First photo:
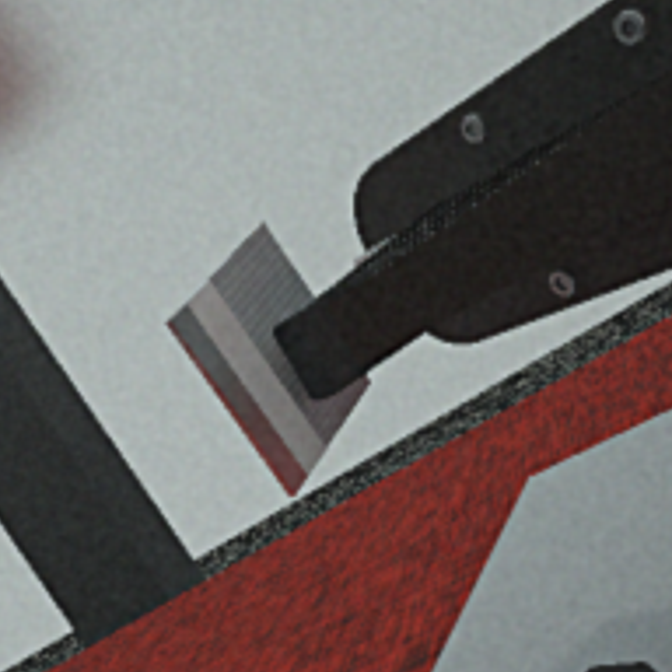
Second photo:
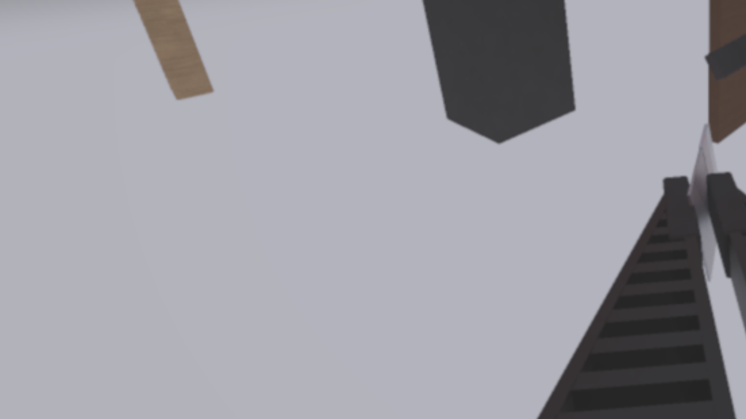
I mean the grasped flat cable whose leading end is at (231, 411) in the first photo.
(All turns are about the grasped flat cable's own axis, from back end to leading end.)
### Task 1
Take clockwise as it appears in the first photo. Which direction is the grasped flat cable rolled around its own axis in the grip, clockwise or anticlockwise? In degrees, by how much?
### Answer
8° clockwise
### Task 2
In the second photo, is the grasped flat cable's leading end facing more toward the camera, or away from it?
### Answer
away
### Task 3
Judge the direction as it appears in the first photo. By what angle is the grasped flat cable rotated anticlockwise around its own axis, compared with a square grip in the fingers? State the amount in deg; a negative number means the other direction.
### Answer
-8
